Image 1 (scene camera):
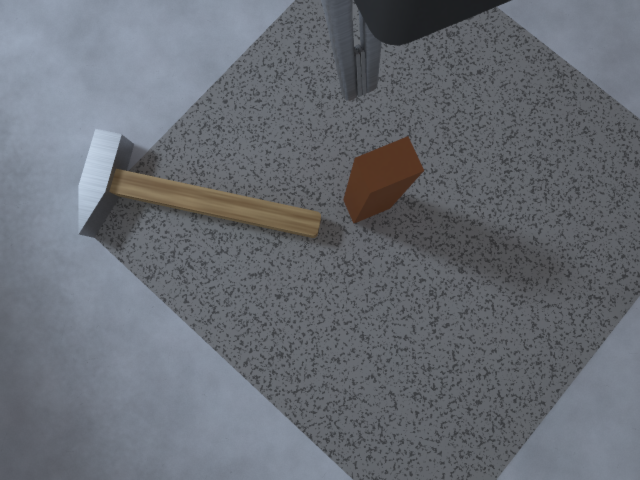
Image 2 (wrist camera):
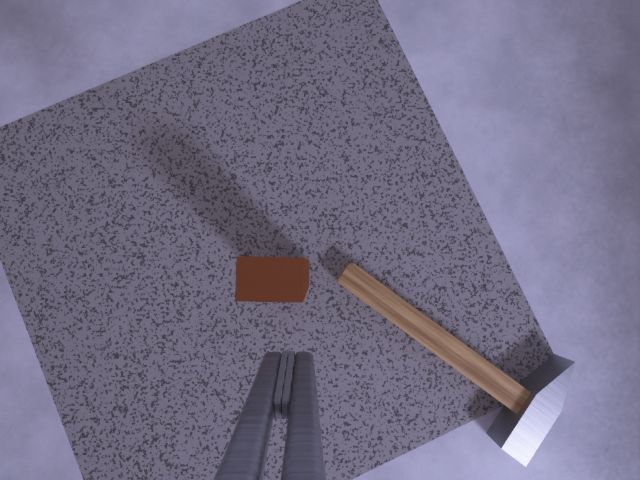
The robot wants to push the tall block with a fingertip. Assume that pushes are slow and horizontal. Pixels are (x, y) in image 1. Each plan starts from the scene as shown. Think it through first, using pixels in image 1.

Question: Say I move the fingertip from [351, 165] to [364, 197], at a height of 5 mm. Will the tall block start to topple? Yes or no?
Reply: Center of mass: [375, 188]
The push is 5 mm up, and the edge of the base is 12 mm past the center of mass.
Tipping takes table friction over about 2.4, and most tables have less.
Answer: No

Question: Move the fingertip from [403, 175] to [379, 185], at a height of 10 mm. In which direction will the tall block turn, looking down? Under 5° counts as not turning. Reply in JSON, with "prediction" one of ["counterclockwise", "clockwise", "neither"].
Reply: Center of mass: [375, 188]
Looking along the push, its line passes 10 mm right of the center of mass.
Pushing on the right turns it counterclockwise.
Answer: {"prediction": "counterclockwise"}
